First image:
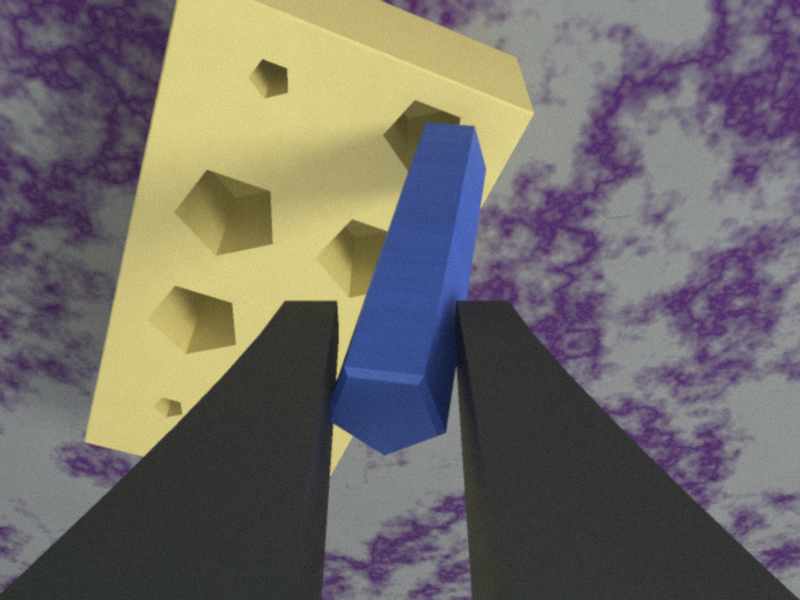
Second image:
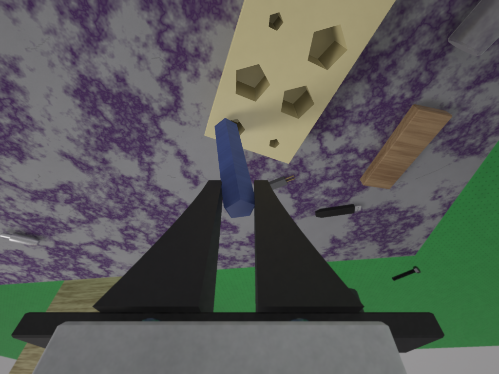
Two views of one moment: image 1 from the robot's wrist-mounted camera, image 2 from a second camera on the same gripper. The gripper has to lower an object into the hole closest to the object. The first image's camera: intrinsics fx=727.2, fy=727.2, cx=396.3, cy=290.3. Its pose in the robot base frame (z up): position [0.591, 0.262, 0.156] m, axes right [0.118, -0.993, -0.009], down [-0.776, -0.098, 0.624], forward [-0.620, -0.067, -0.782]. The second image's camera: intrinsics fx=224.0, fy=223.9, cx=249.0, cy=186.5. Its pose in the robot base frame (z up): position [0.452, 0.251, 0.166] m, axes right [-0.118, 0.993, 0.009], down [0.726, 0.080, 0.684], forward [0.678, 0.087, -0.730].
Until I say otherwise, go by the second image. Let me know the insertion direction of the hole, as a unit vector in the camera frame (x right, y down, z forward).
[-0.01, -0.68, 0.73]
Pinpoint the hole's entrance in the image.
(233, 129)
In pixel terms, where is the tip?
(225, 127)
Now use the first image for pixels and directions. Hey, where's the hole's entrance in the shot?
(424, 137)
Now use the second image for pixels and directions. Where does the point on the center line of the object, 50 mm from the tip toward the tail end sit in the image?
(235, 179)
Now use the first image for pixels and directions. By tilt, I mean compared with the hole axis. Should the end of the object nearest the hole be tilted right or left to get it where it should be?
left
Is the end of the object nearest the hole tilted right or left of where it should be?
right
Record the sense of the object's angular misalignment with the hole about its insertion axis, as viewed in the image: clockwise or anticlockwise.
anticlockwise
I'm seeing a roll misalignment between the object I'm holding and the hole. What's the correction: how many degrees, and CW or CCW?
22° CW
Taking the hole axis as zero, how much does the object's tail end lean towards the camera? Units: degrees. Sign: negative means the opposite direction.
3
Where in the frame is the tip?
(449, 153)
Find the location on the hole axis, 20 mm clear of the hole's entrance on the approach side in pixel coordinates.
(426, 191)
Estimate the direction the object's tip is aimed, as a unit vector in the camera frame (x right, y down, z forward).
[0.17, -0.58, 0.80]
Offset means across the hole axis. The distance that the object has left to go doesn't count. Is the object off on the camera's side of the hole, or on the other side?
the other side
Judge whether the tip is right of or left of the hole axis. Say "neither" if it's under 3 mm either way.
Right
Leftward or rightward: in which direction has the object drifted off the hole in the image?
Rightward
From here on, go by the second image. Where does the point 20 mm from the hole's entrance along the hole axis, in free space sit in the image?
(232, 145)
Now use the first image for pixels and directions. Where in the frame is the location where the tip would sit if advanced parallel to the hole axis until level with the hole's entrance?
(448, 147)
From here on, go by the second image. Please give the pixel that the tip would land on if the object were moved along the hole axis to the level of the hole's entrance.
(226, 126)
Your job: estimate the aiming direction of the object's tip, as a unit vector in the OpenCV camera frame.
[-0.17, -0.70, 0.69]
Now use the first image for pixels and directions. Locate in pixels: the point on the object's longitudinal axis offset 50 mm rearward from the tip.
(409, 310)
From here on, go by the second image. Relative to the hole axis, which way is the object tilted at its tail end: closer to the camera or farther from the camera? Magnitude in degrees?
Farther, 1°
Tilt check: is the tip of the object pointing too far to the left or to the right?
left
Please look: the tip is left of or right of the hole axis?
Left
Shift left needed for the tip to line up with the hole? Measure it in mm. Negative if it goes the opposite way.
-5.1
